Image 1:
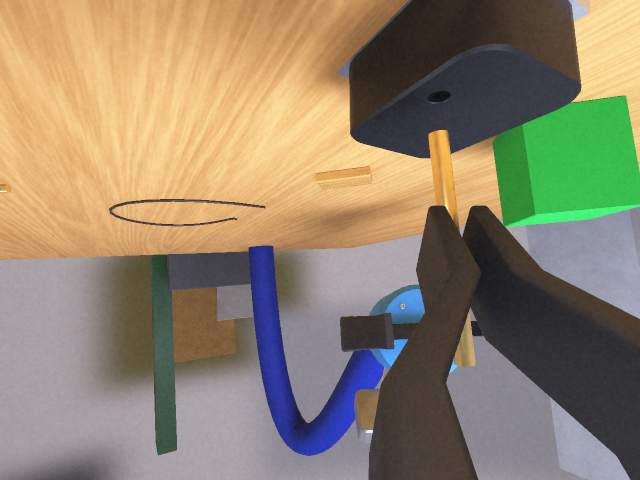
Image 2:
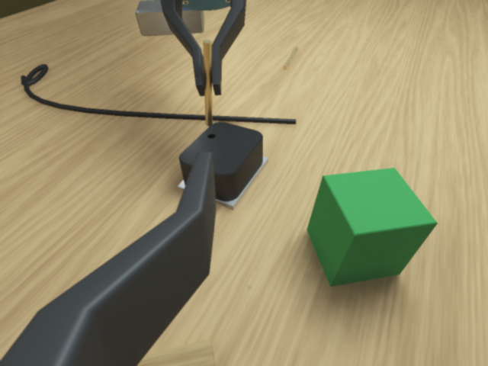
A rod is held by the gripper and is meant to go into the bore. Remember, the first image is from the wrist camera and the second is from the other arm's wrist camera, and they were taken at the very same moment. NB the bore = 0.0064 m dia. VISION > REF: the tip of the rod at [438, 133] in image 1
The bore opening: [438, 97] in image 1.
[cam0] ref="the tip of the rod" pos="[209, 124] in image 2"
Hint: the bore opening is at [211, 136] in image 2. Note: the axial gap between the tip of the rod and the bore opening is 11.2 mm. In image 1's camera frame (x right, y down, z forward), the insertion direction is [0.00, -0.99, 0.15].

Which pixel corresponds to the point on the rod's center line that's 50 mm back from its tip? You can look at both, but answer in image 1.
[458, 307]
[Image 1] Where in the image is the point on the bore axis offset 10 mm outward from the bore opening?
[440, 129]
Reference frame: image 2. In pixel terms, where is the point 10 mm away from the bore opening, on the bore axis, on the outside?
[210, 125]
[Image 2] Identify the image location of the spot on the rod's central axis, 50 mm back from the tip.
[207, 64]
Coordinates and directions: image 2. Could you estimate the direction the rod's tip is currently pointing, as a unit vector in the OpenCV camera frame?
[-0.06, 0.69, 0.73]
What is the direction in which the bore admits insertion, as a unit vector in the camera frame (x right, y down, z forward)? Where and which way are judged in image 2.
[0.03, 0.74, 0.68]
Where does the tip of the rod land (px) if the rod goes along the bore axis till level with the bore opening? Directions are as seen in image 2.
[210, 136]
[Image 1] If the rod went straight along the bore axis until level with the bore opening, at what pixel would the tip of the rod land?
[436, 97]
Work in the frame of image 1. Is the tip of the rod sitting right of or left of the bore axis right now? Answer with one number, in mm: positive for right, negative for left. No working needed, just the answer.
-1
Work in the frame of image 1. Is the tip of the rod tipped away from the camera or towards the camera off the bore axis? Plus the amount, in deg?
towards, 6 degrees
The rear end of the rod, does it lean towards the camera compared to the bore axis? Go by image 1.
no
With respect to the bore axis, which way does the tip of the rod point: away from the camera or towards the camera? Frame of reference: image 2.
away
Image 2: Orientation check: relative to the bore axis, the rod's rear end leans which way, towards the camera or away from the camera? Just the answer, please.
towards
